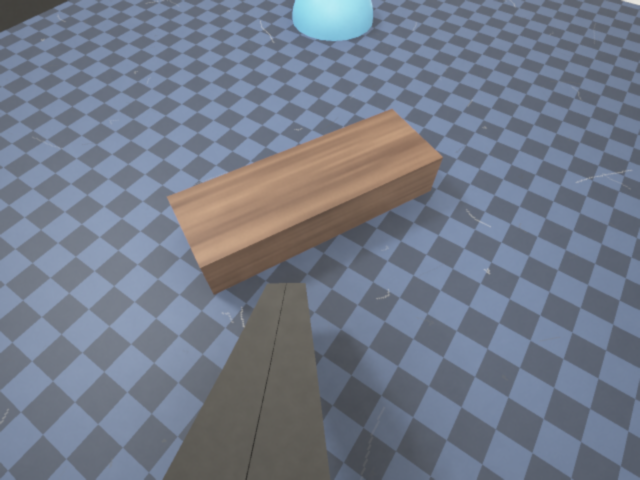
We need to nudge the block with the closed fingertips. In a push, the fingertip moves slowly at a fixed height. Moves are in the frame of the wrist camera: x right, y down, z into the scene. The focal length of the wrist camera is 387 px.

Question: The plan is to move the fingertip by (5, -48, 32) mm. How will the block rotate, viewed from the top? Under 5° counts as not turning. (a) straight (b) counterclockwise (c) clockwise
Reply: c
